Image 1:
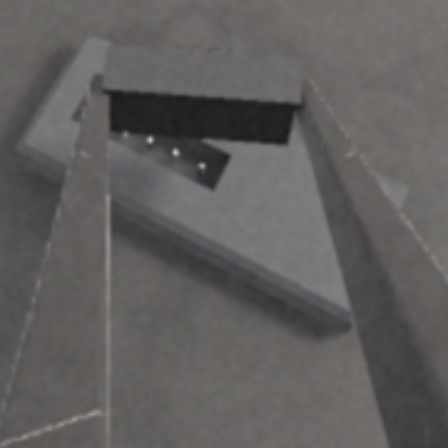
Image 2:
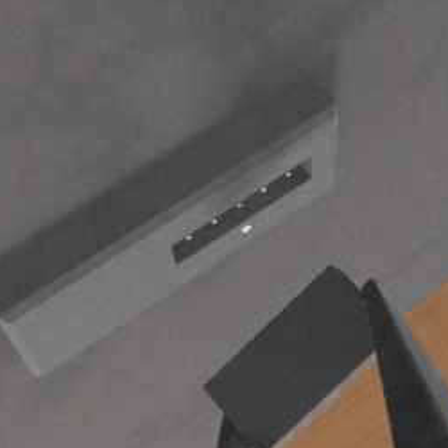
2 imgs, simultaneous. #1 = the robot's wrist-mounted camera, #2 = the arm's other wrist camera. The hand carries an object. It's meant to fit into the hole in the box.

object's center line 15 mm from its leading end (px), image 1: (202, 79)
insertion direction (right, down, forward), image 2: [-0.56, -0.71, 0.42]
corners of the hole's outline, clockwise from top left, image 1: (90, 85), (232, 155), (213, 191), (70, 119)
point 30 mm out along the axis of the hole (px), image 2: (335, 325)
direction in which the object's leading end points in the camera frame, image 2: [-0.63, -0.70, 0.34]
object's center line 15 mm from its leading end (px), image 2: (324, 387)
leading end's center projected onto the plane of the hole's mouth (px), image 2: (201, 235)
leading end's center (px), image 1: (199, 119)
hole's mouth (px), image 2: (243, 211)
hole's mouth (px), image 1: (150, 137)
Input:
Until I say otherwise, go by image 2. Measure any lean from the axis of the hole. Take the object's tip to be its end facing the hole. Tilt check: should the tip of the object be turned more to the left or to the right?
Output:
right
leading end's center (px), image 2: (271, 327)
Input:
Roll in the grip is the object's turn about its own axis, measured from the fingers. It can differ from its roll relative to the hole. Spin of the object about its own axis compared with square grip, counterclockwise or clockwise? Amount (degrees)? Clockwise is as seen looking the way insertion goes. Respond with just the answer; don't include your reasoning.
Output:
clockwise, 6°
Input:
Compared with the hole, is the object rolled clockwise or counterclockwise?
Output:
counterclockwise
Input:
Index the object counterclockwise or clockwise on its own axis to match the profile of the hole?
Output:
clockwise
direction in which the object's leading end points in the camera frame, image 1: [0.04, 0.59, 0.80]
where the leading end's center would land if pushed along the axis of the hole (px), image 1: (191, 162)
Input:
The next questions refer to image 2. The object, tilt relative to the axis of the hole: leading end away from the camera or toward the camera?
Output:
toward
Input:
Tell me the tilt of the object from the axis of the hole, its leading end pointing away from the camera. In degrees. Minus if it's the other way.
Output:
-5
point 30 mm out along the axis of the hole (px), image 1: (155, 78)
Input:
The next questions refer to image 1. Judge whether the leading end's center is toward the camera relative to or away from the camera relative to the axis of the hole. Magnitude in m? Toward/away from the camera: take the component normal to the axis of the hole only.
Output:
toward, 0.004 m
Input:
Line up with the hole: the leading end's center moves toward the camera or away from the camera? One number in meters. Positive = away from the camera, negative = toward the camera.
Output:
0.004
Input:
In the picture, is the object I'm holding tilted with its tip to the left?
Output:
No
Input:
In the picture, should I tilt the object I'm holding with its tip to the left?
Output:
Yes
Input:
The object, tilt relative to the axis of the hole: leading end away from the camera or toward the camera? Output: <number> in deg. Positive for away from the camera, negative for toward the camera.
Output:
-6
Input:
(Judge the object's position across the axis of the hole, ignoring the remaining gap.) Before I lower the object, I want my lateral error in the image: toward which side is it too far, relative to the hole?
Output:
The right.
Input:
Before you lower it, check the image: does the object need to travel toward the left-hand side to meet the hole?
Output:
Yes
